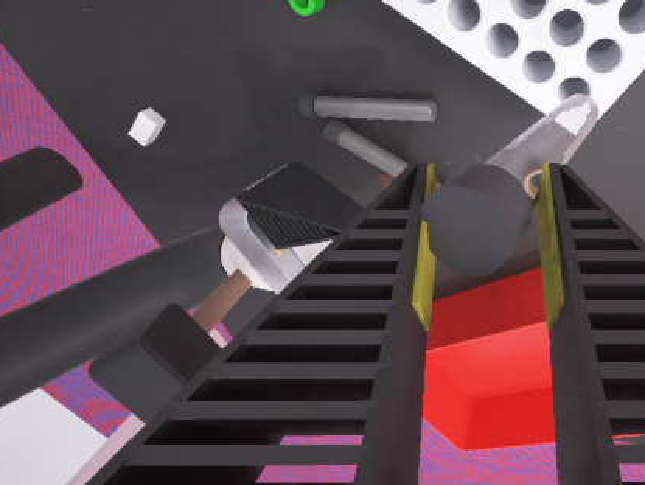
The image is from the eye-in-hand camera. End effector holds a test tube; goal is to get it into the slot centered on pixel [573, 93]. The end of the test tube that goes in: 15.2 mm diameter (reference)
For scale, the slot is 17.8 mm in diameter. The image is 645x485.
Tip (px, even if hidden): (580, 112)
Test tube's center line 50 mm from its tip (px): (545, 147)
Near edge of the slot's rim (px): (573, 77)
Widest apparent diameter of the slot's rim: 34 px
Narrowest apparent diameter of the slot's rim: 31 px
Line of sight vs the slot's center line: 20°
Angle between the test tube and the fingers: 38°
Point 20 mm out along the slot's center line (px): (573, 107)
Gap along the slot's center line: 55.7 mm
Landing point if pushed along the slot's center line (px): (579, 71)
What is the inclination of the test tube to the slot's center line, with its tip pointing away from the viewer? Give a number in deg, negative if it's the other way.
11
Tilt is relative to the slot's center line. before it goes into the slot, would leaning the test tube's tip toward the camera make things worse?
no
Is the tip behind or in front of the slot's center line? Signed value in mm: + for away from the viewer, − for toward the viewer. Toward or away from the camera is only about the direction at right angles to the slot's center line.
-11.8
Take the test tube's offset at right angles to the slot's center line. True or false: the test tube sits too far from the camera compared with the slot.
False
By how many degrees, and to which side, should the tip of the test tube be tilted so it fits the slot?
12° to the left
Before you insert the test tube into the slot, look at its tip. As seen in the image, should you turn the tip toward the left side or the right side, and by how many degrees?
The left side, 12 degrees
